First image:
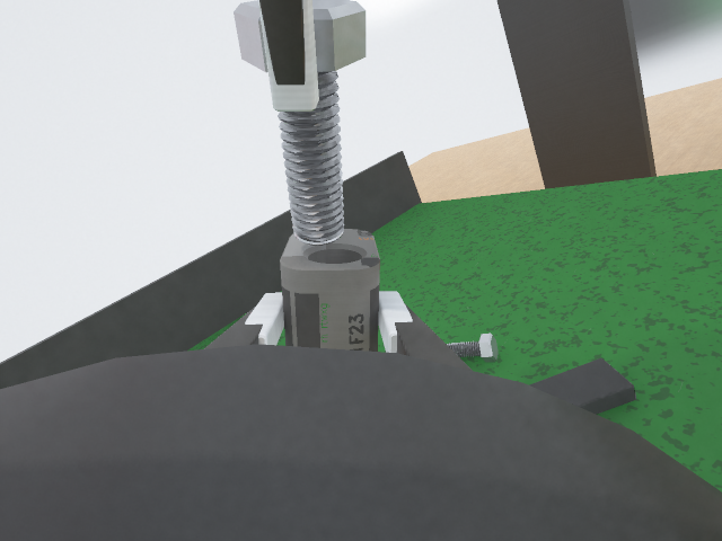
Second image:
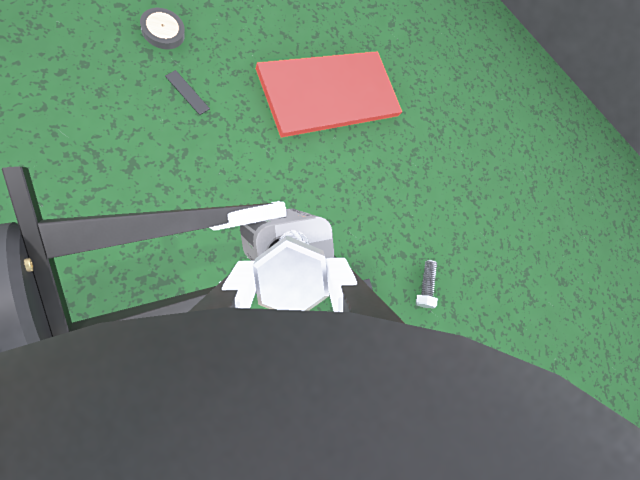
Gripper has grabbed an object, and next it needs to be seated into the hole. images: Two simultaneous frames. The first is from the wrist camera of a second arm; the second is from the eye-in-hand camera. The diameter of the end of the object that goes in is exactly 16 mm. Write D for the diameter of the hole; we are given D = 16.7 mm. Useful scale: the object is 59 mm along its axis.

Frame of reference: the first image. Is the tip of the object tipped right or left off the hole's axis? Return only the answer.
Right

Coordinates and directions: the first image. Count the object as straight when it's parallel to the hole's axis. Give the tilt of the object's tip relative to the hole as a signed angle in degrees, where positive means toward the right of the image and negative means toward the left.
+2°

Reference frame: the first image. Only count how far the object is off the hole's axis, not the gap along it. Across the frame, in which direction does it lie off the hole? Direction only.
left

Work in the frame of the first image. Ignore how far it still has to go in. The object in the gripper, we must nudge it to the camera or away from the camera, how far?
To the camera, 4.4 mm.

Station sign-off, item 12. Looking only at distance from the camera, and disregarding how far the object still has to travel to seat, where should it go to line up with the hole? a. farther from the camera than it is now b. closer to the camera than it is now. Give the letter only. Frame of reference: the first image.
b

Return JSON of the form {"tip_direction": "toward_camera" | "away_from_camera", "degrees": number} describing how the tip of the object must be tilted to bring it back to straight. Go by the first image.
{"tip_direction": "toward_camera", "degrees": 19}

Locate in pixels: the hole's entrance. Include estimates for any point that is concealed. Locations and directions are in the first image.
[335, 252]

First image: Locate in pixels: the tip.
[319, 231]

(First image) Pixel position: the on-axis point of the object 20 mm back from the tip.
[314, 172]

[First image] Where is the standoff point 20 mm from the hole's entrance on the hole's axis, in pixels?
[334, 186]

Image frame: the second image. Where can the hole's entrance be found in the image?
[283, 253]

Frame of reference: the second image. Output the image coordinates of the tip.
[293, 245]

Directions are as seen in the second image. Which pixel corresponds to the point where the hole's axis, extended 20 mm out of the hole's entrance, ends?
[295, 262]

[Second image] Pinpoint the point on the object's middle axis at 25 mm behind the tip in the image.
[292, 257]

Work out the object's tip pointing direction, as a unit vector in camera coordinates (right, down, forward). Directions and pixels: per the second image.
[-0.06, -0.20, 0.98]

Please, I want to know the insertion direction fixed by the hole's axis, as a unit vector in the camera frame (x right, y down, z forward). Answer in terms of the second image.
[-0.38, -0.18, 0.91]

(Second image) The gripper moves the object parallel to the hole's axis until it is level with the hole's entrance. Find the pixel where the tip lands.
[290, 243]

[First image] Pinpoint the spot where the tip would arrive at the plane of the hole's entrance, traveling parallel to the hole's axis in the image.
[319, 248]
